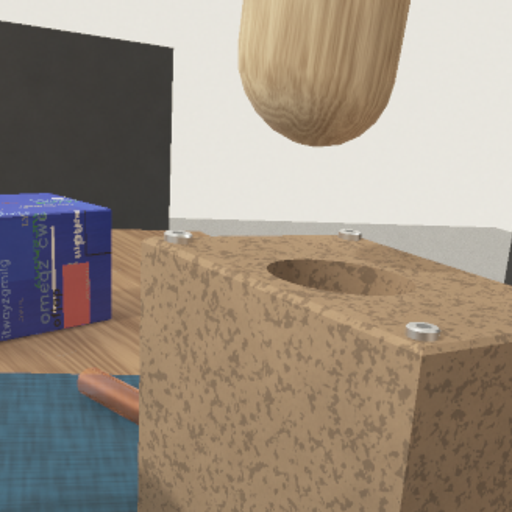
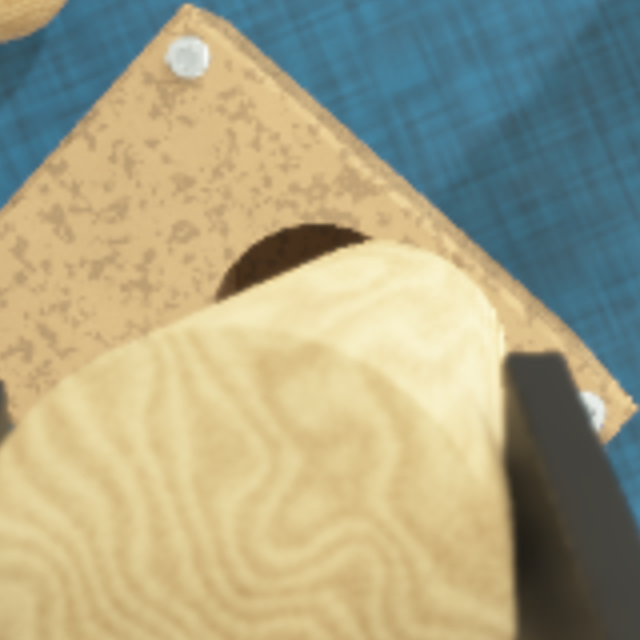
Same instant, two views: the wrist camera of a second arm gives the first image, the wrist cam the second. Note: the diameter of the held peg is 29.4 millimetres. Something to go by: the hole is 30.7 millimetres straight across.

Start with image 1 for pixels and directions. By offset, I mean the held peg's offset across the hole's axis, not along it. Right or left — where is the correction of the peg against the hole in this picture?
Right

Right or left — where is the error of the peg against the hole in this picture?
Left

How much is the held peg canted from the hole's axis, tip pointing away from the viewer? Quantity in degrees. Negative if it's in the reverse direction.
4

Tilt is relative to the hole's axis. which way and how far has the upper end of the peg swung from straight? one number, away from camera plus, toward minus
-4°

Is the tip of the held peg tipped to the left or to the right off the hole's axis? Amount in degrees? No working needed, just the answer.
4° left

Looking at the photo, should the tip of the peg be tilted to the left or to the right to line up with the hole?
To the right.
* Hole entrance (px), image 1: [342, 276]
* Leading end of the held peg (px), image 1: [305, 143]
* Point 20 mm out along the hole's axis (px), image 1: [352, 175]
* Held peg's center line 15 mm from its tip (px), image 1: [318, 59]
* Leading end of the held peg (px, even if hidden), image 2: [390, 355]
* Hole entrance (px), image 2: [317, 333]
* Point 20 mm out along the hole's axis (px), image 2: [314, 356]
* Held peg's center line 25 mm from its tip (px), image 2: [376, 378]
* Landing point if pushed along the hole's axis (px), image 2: [386, 328]
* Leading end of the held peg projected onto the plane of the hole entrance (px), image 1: [295, 270]
